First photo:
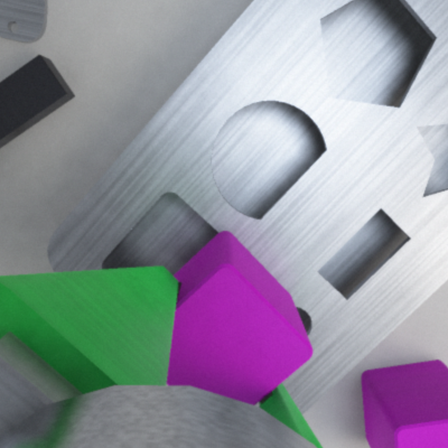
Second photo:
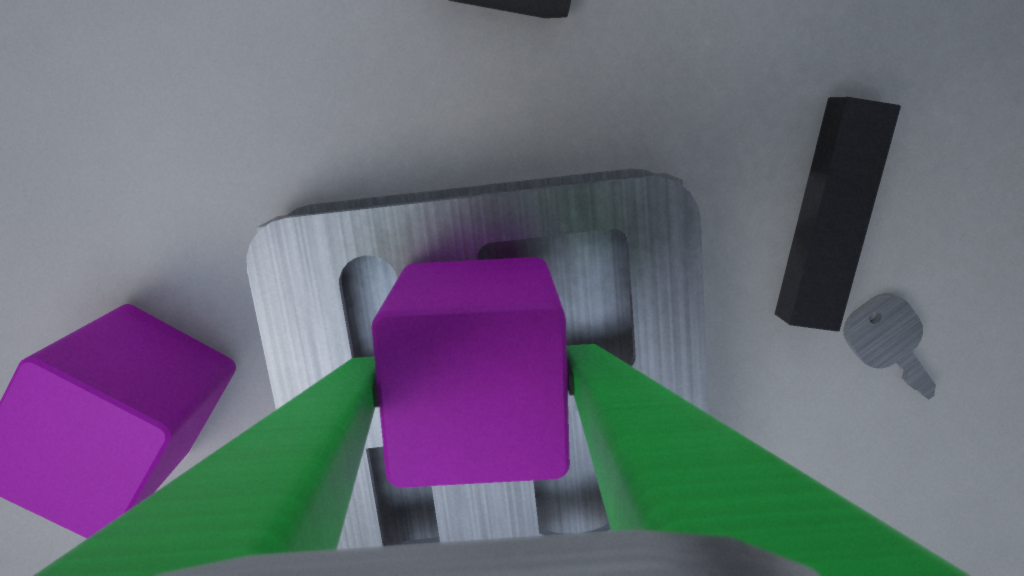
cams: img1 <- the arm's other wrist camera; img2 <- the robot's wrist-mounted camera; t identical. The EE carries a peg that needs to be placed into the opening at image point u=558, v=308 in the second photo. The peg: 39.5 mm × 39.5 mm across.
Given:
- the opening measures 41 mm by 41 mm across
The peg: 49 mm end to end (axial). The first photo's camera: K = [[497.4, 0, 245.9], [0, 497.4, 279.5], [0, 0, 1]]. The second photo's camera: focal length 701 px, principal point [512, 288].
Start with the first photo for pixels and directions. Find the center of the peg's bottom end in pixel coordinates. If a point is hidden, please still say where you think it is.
[223, 297]
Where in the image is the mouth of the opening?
[174, 264]
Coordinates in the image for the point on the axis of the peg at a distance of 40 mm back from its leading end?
[223, 339]
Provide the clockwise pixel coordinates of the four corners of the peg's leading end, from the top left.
[154, 296], [225, 229], [291, 299], [222, 360]
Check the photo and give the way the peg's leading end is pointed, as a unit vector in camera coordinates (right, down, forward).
[-0.04, -0.29, 0.96]
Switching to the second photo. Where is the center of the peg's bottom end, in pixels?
[478, 329]
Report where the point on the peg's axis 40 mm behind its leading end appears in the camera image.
[474, 383]
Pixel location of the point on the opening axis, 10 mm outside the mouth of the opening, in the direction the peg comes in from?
[562, 319]
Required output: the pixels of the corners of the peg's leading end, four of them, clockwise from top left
[404, 266], [544, 259], [548, 389], [415, 396]
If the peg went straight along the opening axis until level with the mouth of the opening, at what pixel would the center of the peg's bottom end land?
[478, 328]
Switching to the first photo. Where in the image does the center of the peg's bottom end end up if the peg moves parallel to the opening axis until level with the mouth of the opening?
[223, 297]
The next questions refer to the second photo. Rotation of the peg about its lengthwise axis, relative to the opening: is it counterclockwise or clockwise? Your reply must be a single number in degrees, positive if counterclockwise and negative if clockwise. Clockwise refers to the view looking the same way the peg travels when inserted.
-4
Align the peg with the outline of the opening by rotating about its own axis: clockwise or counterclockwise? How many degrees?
Counterclockwise, 4 degrees
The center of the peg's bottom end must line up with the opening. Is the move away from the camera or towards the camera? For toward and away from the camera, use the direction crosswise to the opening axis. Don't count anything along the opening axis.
Towards
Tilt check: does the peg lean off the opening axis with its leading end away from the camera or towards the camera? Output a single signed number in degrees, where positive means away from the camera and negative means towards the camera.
1
